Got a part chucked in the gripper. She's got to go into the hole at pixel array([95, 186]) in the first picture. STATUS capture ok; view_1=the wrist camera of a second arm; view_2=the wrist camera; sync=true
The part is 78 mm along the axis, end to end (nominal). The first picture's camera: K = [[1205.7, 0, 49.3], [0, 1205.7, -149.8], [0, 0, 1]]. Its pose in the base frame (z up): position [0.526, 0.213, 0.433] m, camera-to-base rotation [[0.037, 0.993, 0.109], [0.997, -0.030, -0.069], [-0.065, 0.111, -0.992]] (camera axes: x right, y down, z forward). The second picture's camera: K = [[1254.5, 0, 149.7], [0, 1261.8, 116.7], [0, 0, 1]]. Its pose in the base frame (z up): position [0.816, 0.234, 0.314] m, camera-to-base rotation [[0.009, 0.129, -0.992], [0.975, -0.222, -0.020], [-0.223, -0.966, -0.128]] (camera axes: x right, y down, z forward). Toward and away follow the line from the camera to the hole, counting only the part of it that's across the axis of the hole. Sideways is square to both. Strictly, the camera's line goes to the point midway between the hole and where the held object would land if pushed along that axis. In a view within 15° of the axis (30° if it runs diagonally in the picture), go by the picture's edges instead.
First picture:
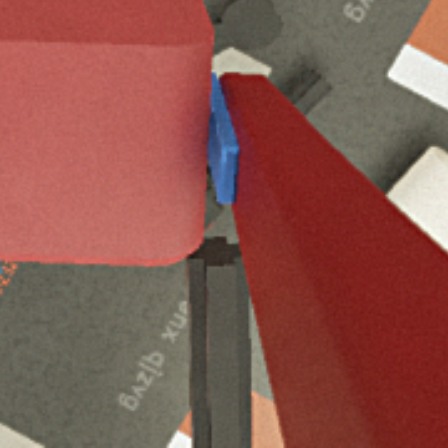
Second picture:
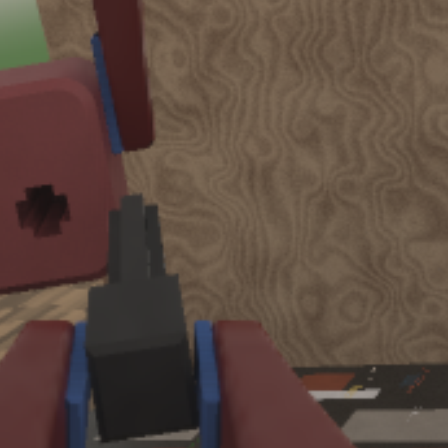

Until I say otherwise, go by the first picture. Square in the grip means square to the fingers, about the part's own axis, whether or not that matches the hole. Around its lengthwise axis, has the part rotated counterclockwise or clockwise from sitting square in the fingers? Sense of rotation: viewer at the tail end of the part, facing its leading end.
counterclockwise

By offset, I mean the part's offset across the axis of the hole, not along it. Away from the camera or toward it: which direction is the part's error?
Away from the camera.

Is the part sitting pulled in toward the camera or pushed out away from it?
Pushed out away from the camera, 3.1 mm.

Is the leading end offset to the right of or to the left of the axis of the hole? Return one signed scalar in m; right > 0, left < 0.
+0.0172

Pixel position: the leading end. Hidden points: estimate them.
(216, 251)

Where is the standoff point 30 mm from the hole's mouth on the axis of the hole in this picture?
(87, 386)

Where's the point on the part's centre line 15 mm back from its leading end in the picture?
(219, 350)

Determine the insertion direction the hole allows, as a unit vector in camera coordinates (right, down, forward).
[0.03, -0.99, -0.15]

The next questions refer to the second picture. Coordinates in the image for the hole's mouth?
(43, 211)

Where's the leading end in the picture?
(134, 218)

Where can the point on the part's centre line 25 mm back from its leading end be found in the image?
(136, 258)

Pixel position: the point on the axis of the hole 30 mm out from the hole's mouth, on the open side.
(18, 259)

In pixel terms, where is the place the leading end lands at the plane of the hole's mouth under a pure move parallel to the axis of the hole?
(138, 204)

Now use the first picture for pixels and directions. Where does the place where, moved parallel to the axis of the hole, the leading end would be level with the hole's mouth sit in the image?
(219, 186)

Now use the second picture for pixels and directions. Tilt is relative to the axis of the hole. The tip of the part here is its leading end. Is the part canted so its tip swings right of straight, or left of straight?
Left

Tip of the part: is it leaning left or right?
Left.
